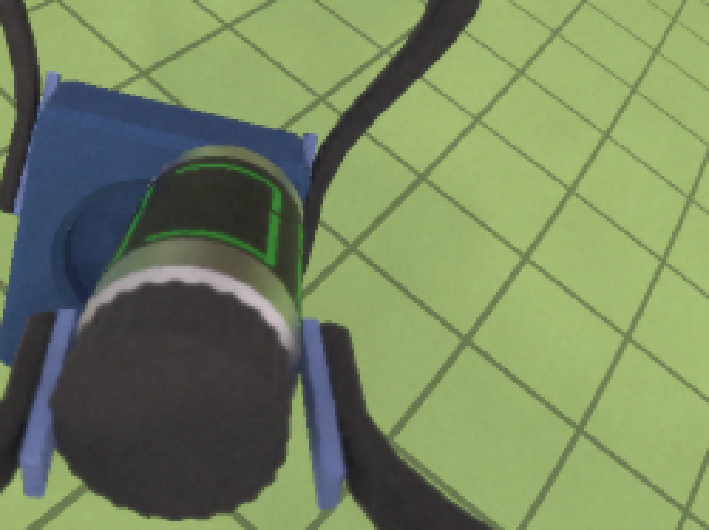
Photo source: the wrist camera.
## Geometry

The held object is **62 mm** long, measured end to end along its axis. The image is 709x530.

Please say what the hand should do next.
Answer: Swing the held object's rear end 5° right and 4° to the far side, pivoting on its leading end. Shift the held object 11.5 mm left and 13.6 mm to the far side. Then slide it straight in.

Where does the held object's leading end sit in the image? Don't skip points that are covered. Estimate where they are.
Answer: [222, 218]

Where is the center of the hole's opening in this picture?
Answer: [150, 270]

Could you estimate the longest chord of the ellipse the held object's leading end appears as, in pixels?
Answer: 139 px

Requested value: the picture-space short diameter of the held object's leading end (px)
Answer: 125 px

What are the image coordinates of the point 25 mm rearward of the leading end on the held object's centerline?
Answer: [206, 283]

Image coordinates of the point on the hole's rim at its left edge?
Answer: [61, 257]

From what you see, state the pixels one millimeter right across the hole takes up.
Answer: 5.6

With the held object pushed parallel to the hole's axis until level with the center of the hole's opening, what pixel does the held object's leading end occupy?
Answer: [223, 212]
